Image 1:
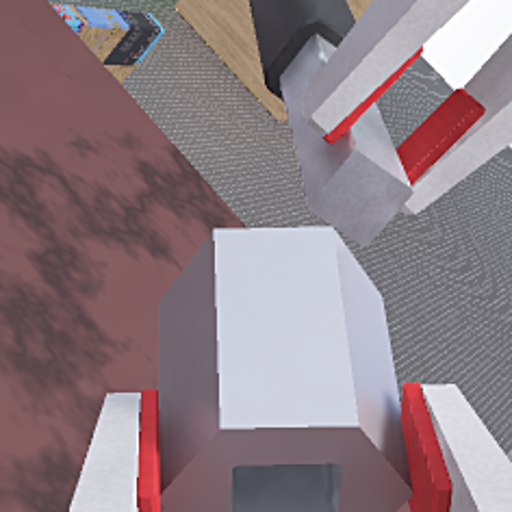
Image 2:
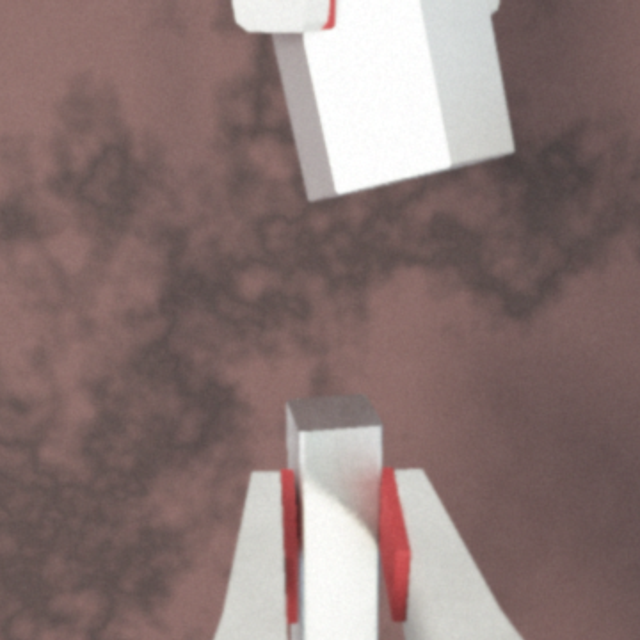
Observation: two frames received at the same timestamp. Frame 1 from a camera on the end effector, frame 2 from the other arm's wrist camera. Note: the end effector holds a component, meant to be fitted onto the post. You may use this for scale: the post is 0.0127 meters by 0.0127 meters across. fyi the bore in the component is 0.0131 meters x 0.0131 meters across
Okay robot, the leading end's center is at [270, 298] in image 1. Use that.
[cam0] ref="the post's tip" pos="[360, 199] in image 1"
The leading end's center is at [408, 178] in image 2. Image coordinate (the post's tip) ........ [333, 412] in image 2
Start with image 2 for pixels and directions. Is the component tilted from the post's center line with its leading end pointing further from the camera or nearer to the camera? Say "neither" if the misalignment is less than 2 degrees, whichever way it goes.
Nearer
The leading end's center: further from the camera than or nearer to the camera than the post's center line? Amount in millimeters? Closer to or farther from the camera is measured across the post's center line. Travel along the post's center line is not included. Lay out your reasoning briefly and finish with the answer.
Image 2: leading end at [408, 178], post at [333, 412]
Image 1: leading end at [270, 298], post at [360, 199]
Let g be the gap along the axis, d the offset away from image 2's camera, and s the offset to the right in image 2
s ≈ 10.7 mm
In image 2 it looks 34.9 mm out along the axis: 0.92 g + 0.4 d - 0.02 s = 34.9
In image 1 it looks -16.1 mm across the axis (right is positive): -0.93 d - 0.36 s = -16.1
Solving: g = 32.4 mm, d = 13.2 mm
Answer: Further, 13.2 mm
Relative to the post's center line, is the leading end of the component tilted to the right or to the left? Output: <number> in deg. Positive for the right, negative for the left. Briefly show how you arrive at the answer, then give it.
Leading end at [408, 178]
20 mm back along its center line: [380, 40]
If it were straight, that would be at [412, 35]
The difference has a component of 31.3 px to the left
At about 7.03 px/mm, that's 31.3 / 7.03 = 4.5 mm
Its back end leans asin(4.5 / 20) = 13° that way, so its leading end points to the right
Answer: 13
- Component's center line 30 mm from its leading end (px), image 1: [283, 471]
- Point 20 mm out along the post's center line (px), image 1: [378, 254]
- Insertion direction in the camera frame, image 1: [-0.01, -0.49, 0.87]
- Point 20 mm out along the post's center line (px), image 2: [333, 284]
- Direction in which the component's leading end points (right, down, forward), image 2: [0.23, 0.96, 0.18]
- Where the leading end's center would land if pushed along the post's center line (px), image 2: [402, 381]
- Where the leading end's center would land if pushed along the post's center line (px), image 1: [257, 203]
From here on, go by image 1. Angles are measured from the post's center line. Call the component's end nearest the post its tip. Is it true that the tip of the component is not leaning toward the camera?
No
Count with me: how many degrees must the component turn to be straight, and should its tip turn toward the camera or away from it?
17 degrees, away from the camera.
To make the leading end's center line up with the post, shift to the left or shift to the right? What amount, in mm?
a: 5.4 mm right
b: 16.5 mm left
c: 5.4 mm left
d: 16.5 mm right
d
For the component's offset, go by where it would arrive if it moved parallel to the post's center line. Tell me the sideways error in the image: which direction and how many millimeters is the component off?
Left, 16.5 mm
